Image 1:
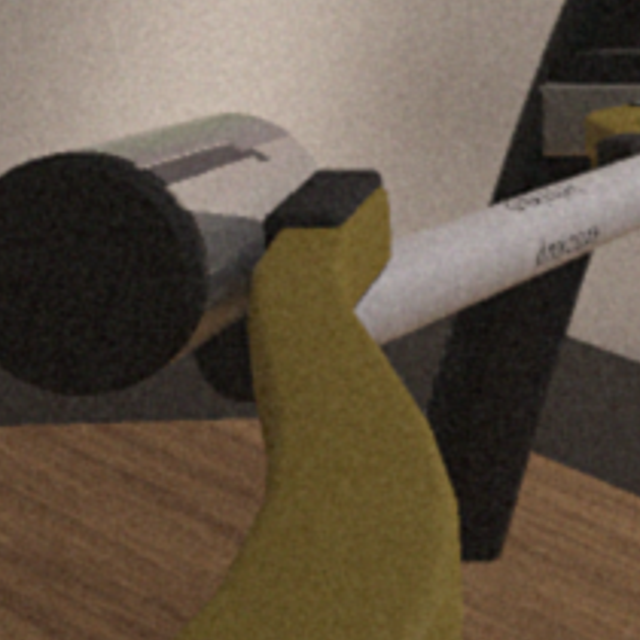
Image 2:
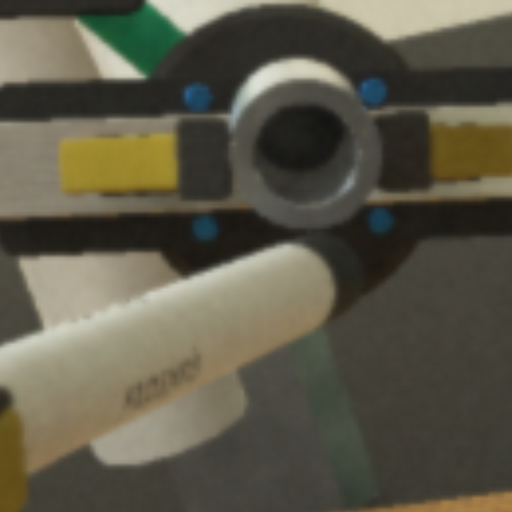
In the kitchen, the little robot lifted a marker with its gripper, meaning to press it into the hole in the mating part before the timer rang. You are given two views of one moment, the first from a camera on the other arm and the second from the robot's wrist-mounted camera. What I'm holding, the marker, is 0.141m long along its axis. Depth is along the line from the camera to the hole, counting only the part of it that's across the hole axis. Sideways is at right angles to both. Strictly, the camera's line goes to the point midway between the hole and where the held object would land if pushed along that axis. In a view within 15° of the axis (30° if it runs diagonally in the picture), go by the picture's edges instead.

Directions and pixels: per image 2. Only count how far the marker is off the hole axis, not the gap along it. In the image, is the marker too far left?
No
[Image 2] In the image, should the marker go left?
Yes
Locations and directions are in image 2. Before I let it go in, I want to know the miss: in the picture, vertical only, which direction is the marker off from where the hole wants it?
Down
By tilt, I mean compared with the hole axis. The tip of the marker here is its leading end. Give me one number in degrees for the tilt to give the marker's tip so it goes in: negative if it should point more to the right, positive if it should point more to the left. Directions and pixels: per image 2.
+20°
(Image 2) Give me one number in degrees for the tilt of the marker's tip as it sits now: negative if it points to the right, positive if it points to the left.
-20°
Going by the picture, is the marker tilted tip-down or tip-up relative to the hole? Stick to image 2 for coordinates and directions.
tip-down
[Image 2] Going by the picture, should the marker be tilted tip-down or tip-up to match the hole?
tip-up
